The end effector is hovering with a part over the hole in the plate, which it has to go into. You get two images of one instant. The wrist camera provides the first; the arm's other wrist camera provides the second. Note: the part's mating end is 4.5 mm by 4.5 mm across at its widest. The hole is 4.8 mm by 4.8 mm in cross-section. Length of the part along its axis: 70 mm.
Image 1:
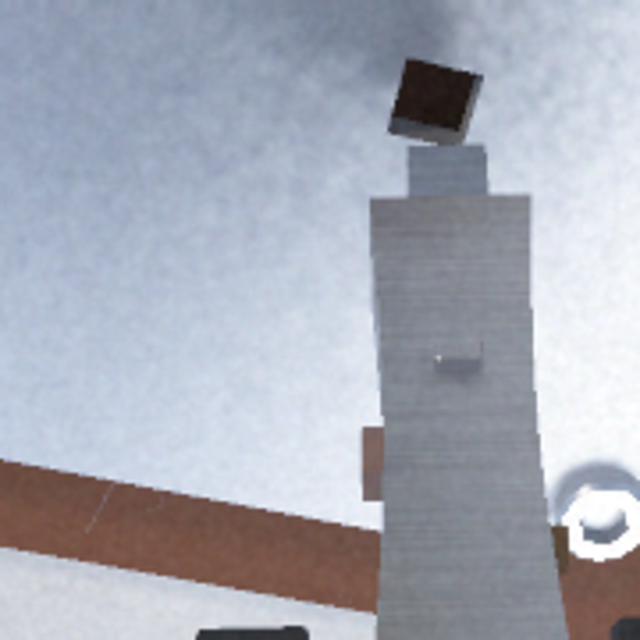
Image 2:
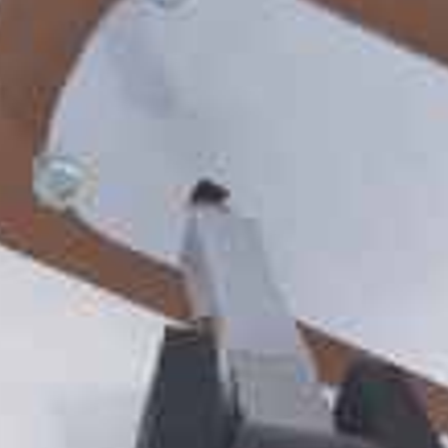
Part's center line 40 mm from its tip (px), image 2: (260,384)
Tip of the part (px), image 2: (211,218)
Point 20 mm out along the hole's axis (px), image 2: (217,281)
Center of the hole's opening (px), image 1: (434,104)
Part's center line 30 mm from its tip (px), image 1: (463,545)
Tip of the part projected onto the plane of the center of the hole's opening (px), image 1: (439,121)
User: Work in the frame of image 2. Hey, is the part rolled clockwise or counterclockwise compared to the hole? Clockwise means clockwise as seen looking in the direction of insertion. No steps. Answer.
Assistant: Counterclockwise
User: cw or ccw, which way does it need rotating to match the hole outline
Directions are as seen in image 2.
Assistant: cw
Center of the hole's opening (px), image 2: (208,197)
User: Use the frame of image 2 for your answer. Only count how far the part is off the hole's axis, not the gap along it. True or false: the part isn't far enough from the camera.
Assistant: True
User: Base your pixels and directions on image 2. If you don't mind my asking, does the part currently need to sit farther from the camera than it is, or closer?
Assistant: farther
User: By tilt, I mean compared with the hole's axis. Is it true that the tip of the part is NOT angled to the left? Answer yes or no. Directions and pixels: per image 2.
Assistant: no
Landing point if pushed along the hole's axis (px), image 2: (208,190)
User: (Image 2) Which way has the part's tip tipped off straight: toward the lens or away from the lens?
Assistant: Away from the lens, by 7.6°.
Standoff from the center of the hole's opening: 7.2 mm
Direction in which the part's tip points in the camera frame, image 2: [-0.02, -0.25, 0.97]
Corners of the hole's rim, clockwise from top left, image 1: (406,57), (484,75), (461,150), (386,132)
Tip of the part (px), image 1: (446,177)
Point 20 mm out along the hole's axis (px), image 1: (455,271)
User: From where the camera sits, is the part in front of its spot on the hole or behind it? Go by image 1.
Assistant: behind
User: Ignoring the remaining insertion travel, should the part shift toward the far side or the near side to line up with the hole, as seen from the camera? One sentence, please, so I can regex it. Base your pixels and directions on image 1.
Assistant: It should shift toward the near side.
